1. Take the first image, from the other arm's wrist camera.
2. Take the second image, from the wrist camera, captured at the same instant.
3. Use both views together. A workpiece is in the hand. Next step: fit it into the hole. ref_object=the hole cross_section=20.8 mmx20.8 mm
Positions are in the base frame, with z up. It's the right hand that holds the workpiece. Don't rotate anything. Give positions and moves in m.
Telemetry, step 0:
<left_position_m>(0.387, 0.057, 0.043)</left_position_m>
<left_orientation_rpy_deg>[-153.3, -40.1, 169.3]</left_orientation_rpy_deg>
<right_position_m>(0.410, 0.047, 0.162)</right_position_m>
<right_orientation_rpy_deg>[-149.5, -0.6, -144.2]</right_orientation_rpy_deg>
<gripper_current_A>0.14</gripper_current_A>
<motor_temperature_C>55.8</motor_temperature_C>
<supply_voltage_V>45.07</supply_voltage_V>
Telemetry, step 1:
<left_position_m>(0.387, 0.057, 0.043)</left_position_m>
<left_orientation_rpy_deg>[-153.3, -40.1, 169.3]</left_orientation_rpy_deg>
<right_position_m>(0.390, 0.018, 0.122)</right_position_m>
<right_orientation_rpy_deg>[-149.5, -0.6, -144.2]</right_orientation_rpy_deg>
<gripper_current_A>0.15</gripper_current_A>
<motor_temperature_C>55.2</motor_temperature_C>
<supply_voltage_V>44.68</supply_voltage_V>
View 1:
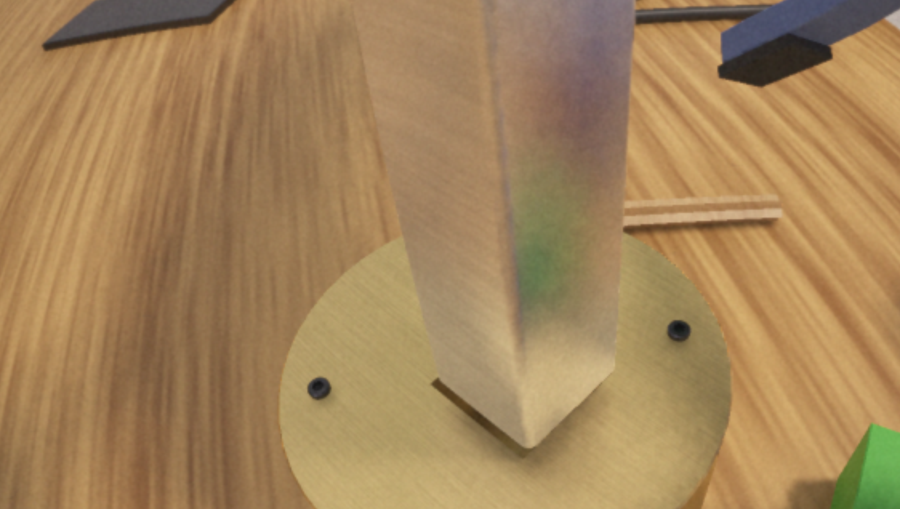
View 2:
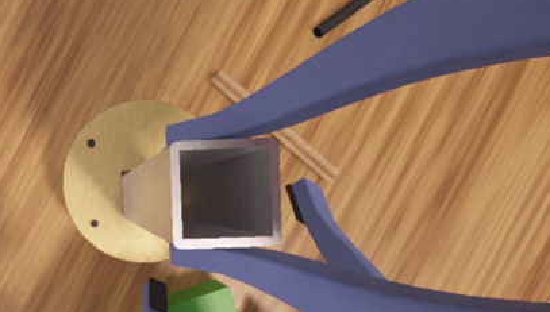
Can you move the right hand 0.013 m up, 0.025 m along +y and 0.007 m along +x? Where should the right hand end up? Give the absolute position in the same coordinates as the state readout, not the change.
(0.397, 0.043, 0.135)

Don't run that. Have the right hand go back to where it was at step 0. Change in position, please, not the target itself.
(0.020, 0.029, 0.040)

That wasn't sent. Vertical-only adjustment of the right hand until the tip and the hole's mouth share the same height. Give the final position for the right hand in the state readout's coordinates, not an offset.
(0.390, 0.018, 0.118)
